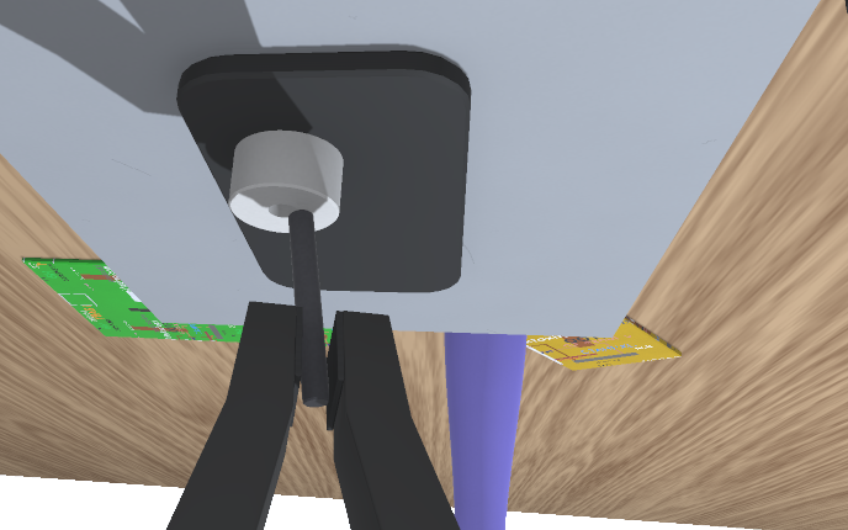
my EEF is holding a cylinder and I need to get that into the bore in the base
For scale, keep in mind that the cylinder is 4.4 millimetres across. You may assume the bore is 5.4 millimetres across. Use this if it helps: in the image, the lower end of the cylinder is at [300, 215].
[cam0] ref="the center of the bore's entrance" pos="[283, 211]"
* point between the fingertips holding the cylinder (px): [314, 335]
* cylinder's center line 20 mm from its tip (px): [309, 319]
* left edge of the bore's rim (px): [268, 209]
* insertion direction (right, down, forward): [0.09, -0.96, 0.27]
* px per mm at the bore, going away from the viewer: 2.5
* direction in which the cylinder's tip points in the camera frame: [-0.07, -0.92, 0.39]
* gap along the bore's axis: 0.5 mm
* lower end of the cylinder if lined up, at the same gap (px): [283, 213]
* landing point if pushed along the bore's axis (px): [300, 212]
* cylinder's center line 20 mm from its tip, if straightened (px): [290, 324]

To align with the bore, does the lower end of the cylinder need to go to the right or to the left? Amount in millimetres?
3.0 mm left

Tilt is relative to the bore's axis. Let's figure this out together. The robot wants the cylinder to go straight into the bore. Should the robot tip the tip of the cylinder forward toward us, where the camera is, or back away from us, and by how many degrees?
Forward toward us, 7 degrees.

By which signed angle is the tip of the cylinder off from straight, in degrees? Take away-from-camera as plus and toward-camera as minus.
+7°

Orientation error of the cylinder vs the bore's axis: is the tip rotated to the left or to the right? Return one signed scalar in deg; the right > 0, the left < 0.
-9

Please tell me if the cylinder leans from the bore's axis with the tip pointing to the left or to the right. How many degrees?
9° left
